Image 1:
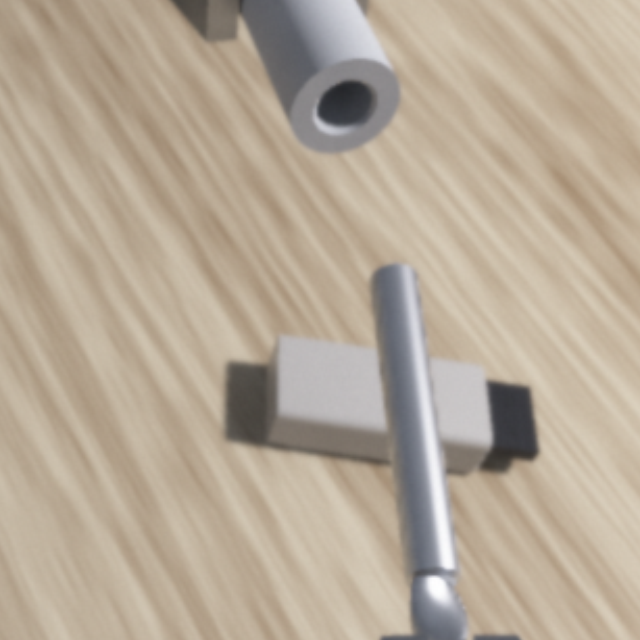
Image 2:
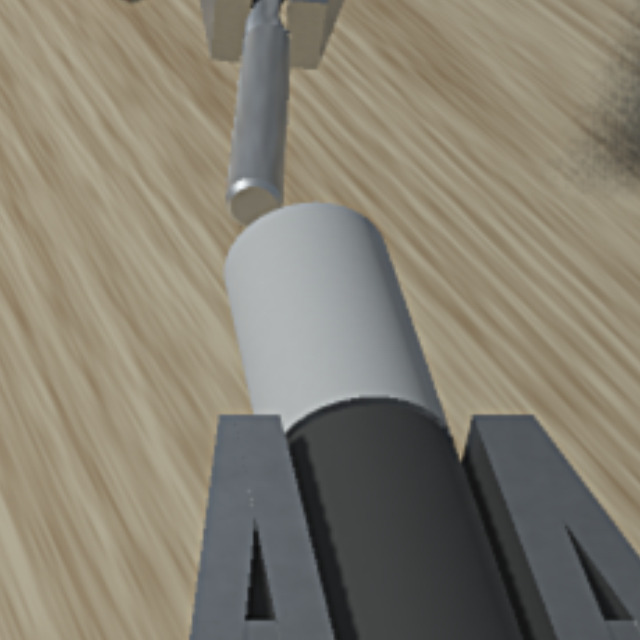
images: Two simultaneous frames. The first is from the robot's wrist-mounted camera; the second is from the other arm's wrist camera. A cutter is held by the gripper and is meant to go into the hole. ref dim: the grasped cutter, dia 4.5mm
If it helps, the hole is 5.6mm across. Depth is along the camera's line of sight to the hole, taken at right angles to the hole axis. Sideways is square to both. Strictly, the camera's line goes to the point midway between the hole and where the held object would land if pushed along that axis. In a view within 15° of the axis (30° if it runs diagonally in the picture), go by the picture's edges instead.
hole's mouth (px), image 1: (345, 107)
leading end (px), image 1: (392, 275)
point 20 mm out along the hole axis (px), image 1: (414, 247)
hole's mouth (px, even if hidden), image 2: (305, 267)
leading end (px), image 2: (253, 206)
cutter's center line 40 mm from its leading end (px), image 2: (270, 9)
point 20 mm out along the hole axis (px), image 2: (260, 105)
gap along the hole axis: 16.2 mm
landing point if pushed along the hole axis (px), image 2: (288, 345)
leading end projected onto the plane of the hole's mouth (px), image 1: (340, 164)
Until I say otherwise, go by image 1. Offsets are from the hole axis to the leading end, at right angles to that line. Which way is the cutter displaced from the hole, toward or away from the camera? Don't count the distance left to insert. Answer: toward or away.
away
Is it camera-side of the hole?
No.
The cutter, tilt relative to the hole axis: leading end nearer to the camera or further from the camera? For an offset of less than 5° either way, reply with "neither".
neither
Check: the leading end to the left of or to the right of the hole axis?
left
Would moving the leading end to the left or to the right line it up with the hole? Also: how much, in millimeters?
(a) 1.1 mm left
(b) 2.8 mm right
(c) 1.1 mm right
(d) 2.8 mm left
b
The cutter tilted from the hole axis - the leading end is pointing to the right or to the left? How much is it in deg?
right, 14°
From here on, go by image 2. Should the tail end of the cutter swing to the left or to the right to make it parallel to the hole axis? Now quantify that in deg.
left, 9°
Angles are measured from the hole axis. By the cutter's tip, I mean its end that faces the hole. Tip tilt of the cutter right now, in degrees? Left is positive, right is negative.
+9°
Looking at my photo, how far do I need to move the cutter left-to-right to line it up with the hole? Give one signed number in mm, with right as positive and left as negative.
+2.5 mm
